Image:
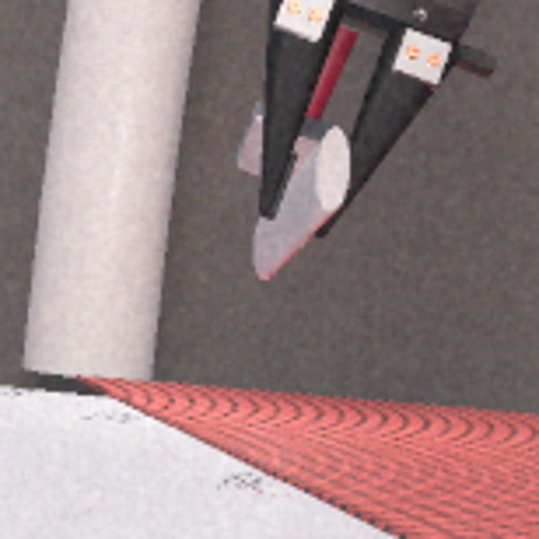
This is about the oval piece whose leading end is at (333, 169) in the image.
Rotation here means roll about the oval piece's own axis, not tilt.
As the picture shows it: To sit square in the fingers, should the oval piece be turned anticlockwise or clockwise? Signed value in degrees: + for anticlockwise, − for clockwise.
-15
